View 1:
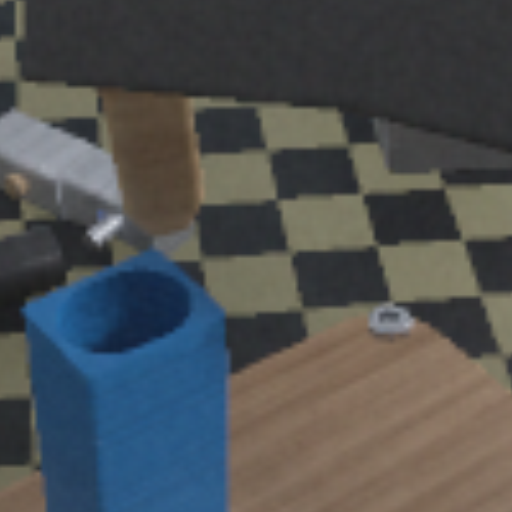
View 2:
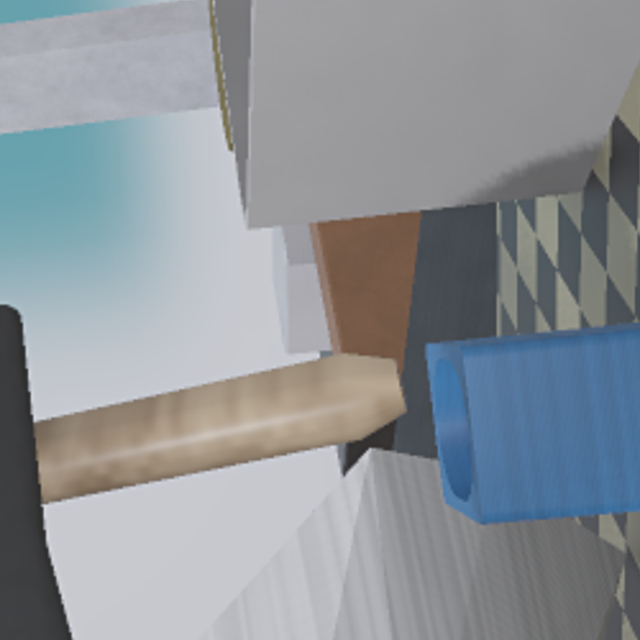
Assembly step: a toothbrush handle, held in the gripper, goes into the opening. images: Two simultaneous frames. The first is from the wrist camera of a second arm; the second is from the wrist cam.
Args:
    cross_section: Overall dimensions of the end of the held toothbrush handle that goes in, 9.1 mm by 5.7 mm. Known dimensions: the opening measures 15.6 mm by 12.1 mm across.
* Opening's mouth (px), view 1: (124, 310)
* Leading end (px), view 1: (167, 223)
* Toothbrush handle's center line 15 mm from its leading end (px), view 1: (152, 131)
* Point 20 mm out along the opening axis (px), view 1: (115, 162)
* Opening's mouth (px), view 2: (452, 429)
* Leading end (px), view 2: (401, 385)
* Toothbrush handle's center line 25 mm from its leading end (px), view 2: (107, 448)
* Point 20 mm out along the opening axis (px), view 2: (217, 451)
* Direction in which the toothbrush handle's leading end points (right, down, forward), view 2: [0.92, -0.24, -0.32]
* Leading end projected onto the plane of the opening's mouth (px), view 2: (465, 379)
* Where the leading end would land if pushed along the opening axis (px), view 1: (168, 258)

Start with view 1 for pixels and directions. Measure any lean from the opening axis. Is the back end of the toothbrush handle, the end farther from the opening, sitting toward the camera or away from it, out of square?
Toward the camera

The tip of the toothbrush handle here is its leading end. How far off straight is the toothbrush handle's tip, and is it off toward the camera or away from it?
12°, away from the camera

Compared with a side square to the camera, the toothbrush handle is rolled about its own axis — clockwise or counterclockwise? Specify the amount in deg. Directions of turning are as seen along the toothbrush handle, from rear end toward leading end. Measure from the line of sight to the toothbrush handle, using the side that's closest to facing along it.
Counterclockwise, 4°

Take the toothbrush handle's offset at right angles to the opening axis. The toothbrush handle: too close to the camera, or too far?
Too far

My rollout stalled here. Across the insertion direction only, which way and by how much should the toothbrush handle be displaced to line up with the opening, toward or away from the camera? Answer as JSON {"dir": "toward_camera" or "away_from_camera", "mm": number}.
{"dir": "toward_camera", "mm": 8.7}

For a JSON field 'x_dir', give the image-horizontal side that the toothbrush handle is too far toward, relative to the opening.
right

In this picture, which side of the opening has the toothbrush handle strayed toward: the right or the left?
It has strayed toward the right.

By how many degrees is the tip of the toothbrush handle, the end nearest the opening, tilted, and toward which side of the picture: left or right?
5° to the right

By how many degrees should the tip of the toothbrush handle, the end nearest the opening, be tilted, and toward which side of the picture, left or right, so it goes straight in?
5° to the left

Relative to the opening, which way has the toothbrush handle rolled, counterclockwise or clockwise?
Clockwise

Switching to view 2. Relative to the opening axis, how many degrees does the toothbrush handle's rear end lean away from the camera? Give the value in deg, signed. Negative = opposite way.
+11

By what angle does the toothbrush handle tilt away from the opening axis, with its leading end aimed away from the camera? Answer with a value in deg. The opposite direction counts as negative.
-11
